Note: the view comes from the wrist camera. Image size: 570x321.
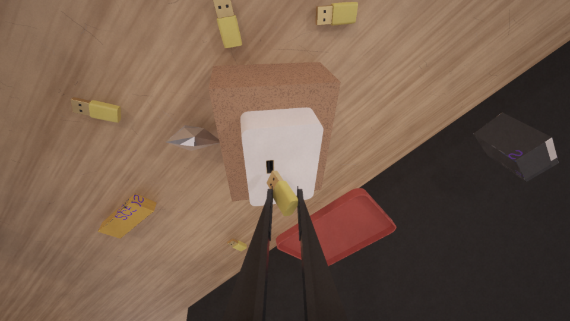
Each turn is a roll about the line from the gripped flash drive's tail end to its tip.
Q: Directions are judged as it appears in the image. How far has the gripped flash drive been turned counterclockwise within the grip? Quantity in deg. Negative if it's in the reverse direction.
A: -26

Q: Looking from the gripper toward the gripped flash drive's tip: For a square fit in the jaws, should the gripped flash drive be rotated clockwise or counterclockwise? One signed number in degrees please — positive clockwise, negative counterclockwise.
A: -26

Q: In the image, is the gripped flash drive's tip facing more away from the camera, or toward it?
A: Away

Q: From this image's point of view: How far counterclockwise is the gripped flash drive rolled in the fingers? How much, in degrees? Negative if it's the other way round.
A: -26
